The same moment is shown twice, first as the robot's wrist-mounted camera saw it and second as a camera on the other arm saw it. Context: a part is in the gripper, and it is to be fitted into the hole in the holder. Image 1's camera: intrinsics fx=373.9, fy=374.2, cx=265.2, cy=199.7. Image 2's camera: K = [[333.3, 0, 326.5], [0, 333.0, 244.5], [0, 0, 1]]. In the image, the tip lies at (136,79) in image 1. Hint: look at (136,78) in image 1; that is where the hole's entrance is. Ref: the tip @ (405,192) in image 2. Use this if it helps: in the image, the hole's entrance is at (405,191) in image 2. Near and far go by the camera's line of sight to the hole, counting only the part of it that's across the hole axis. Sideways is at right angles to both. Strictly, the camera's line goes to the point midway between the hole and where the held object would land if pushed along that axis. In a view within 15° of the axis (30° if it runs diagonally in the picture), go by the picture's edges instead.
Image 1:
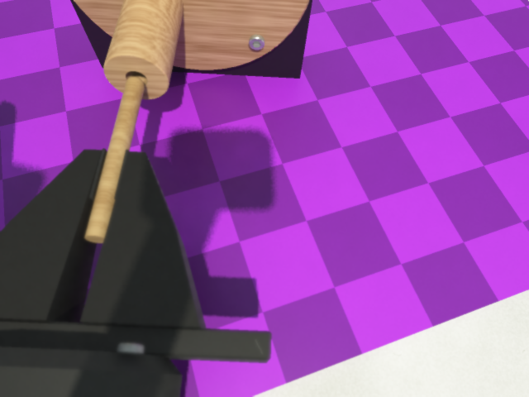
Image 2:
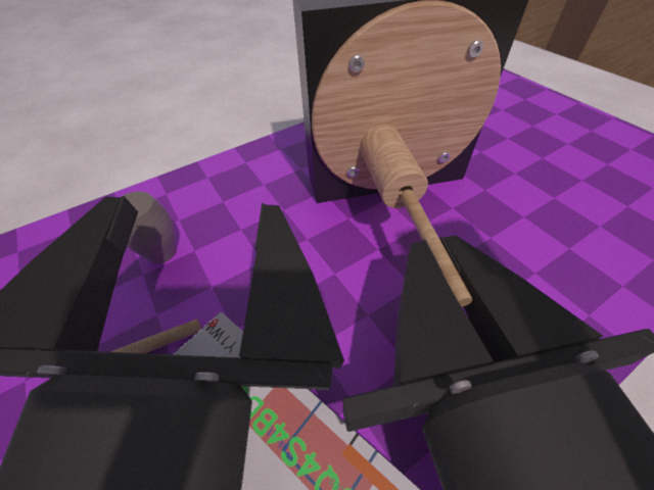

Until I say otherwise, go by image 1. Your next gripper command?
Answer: It's lined up and straight, so push it straight in.
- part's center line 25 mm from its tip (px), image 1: (120,144)
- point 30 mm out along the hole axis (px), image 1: (116,159)
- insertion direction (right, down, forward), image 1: [0.04, -0.90, 0.44]
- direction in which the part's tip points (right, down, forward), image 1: [0.04, -0.90, 0.44]
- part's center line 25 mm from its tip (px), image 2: (428,235)
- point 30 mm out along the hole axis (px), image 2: (433,245)
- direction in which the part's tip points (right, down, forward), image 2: [-0.20, -0.76, 0.62]
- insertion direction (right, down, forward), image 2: [-0.20, -0.76, 0.62]
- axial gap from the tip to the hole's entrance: 0.2 mm
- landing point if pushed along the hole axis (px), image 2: (405,191)
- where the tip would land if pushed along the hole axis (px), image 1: (136,78)
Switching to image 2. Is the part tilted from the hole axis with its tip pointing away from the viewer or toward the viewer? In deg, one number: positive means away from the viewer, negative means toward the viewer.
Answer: 0
